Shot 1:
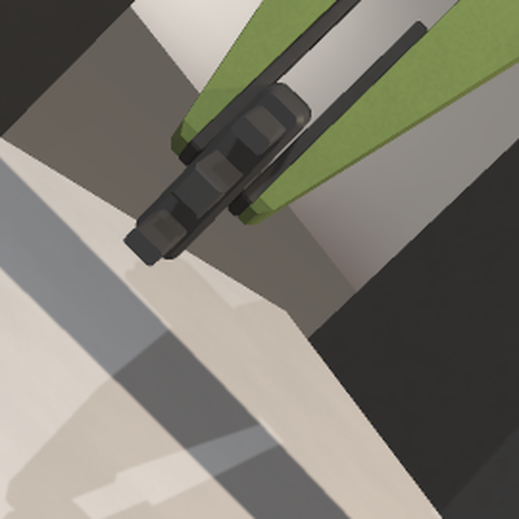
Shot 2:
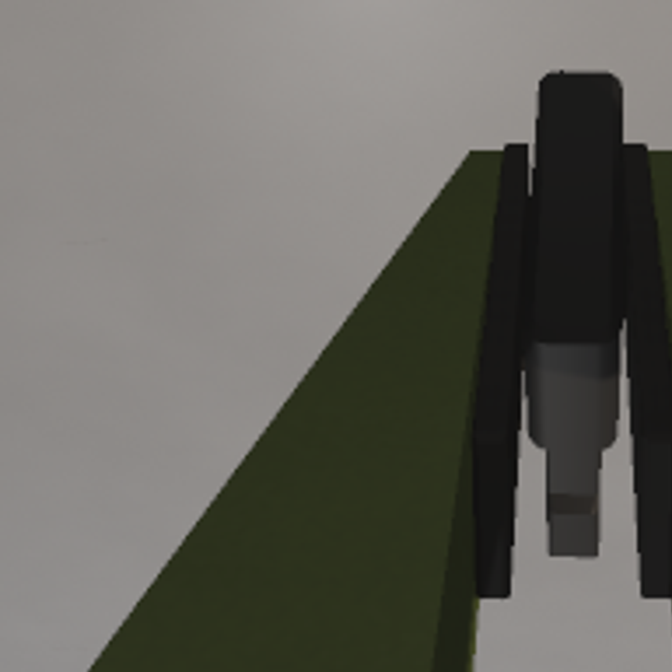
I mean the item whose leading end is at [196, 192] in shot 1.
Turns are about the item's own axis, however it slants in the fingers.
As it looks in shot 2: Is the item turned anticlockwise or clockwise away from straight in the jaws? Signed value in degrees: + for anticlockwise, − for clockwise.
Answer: -1.6

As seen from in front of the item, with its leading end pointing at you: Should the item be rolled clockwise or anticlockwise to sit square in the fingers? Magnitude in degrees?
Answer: 1.6° clockwise

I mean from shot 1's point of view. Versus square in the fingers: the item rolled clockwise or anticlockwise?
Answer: Anticlockwise

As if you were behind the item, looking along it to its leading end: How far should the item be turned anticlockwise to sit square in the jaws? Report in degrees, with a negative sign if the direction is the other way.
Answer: 1.6
